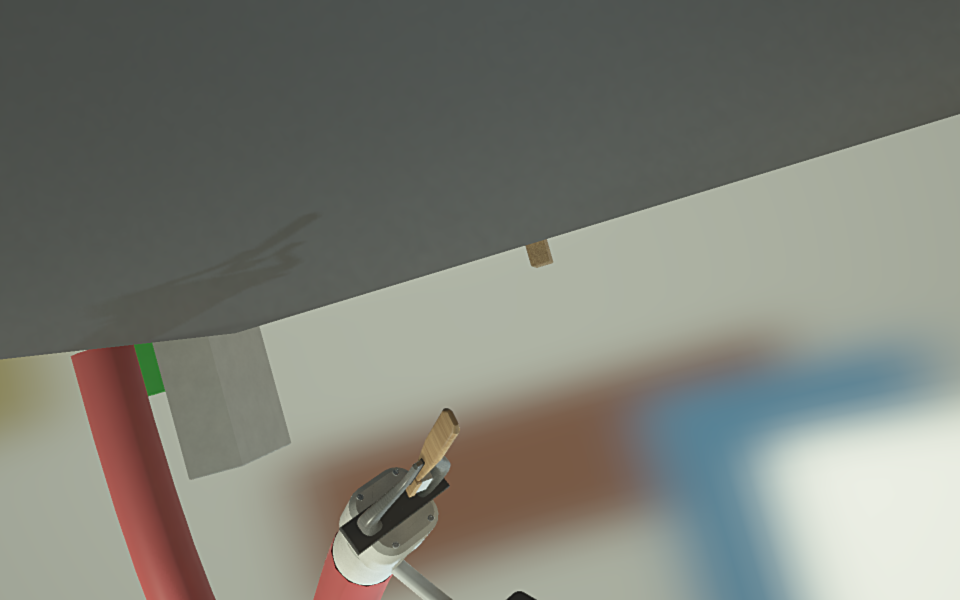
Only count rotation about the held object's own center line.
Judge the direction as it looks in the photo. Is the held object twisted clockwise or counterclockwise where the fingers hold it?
Clockwise
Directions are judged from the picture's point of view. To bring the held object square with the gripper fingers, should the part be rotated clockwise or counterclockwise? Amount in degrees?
Counterclockwise, 15°
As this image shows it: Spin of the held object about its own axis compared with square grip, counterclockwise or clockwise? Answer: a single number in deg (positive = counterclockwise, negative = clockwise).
-15
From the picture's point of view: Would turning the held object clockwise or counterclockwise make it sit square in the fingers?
Counterclockwise
